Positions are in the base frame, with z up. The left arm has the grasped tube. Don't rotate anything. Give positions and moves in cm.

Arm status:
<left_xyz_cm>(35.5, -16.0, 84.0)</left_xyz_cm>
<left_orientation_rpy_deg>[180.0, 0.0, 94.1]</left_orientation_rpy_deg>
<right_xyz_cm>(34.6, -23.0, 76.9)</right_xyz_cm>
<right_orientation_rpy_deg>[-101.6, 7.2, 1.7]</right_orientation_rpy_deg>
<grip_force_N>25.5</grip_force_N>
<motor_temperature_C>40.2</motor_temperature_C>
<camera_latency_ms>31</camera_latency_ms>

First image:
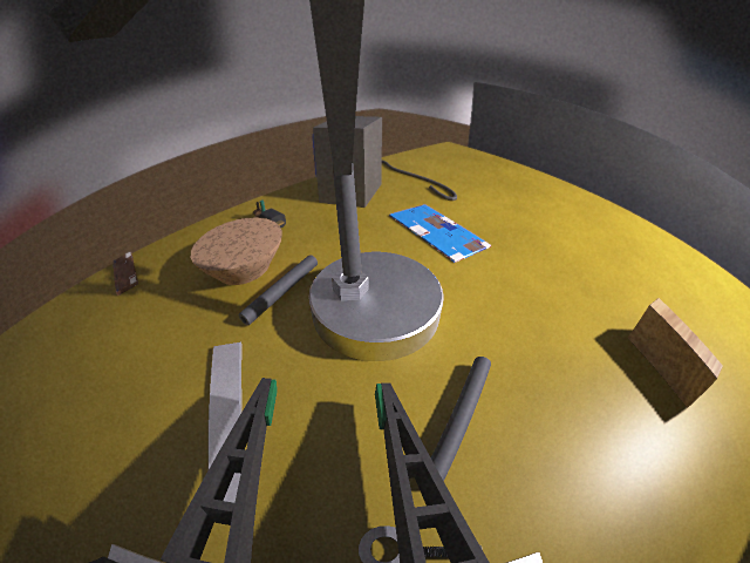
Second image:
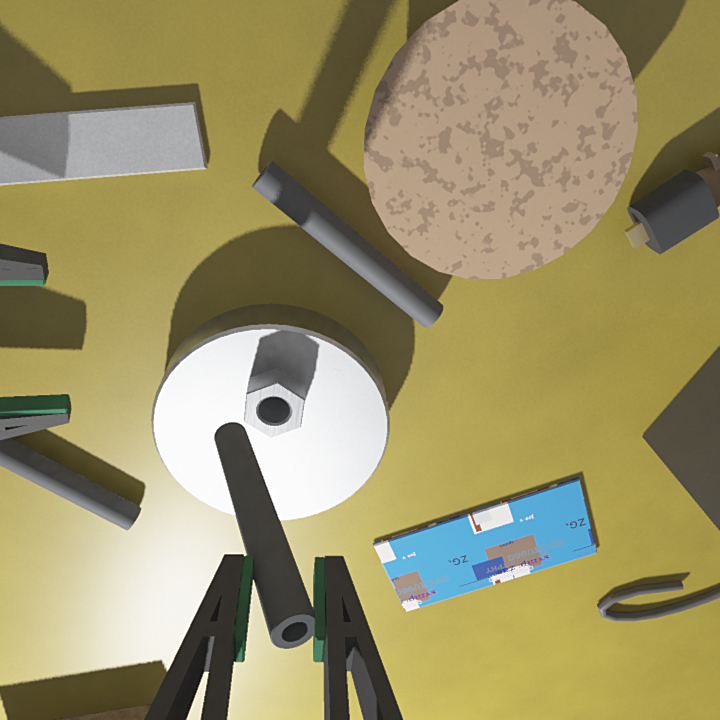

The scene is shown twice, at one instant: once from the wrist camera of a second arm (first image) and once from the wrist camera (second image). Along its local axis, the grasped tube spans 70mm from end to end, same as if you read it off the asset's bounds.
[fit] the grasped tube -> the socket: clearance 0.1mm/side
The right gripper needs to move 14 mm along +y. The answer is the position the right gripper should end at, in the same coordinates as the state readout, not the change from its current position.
(34.6, -21.6, 76.9)
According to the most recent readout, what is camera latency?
31 ms
